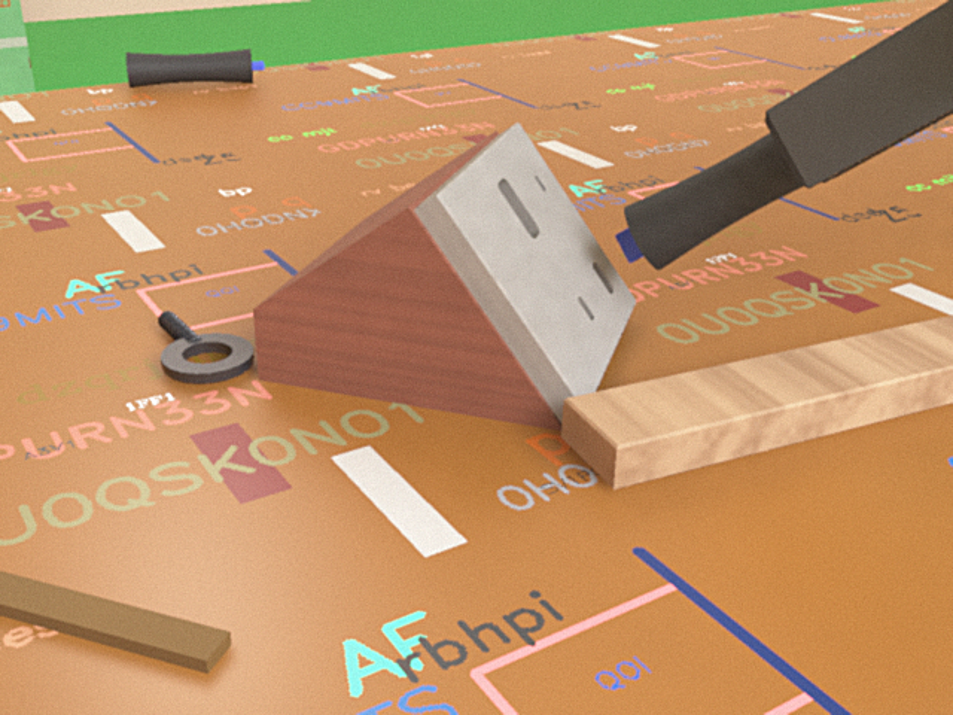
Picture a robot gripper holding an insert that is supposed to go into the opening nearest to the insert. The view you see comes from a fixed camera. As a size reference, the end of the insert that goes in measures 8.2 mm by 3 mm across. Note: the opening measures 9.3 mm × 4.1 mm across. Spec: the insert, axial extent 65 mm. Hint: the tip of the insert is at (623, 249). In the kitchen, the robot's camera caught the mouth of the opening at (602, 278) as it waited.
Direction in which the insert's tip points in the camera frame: [-0.80, 0.43, 0.43]
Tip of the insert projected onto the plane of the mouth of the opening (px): (594, 265)
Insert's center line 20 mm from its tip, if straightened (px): (691, 210)
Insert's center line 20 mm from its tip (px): (693, 210)
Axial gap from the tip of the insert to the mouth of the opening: 9 mm
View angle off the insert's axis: 74 deg

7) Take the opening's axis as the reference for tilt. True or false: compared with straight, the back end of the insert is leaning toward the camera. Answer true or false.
false

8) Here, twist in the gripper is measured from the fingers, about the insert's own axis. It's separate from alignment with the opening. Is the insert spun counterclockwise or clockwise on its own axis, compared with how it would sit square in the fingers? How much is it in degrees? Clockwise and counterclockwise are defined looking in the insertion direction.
0 deg

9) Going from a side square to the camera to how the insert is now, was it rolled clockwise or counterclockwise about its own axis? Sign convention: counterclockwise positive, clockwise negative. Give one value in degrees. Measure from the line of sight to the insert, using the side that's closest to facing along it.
-3

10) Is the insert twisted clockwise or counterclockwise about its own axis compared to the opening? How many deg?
16 deg clockwise

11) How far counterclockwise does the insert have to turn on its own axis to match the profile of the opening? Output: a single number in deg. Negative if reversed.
16
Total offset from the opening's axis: 4 mm
